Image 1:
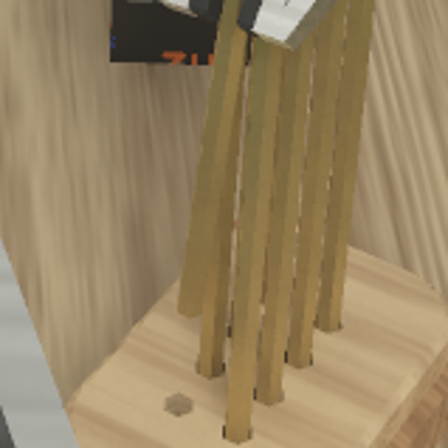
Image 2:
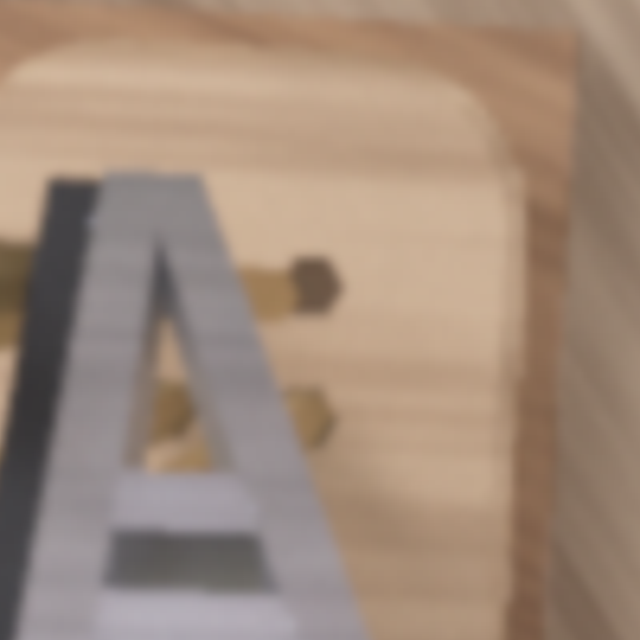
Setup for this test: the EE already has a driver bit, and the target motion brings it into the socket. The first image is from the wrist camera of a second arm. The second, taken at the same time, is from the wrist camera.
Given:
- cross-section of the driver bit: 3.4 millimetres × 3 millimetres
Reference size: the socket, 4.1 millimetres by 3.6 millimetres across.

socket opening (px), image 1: (178, 404)
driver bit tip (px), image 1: (189, 309)
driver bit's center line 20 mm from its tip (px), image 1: (207, 191)
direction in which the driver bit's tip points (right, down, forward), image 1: [-0.08, 0.77, 0.63]
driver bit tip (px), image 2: (268, 296)
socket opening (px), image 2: (311, 286)
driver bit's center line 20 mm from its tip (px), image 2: (181, 290)
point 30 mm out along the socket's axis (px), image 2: (247, 306)
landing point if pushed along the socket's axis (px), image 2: (301, 287)
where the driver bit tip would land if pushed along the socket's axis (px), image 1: (183, 406)

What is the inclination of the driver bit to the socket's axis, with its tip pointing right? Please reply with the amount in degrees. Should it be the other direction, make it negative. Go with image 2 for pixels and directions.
5

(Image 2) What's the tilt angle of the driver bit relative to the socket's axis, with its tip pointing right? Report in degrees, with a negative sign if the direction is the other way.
5

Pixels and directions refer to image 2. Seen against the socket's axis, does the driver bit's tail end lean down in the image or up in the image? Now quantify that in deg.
3 degrees up

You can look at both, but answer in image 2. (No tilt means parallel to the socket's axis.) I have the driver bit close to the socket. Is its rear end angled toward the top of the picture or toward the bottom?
Top

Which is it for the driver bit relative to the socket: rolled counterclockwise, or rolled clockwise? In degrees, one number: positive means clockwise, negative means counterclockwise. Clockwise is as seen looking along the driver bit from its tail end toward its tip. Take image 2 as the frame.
-1

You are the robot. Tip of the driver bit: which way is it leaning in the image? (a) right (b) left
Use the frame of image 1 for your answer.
b

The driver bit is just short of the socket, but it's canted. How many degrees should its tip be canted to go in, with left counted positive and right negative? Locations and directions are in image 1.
-3°

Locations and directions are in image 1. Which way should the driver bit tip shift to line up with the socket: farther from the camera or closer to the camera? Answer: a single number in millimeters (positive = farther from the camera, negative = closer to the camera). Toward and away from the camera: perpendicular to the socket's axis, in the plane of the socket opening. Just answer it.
0

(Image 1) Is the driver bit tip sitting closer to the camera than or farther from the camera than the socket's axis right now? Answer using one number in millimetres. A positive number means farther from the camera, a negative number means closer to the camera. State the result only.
0
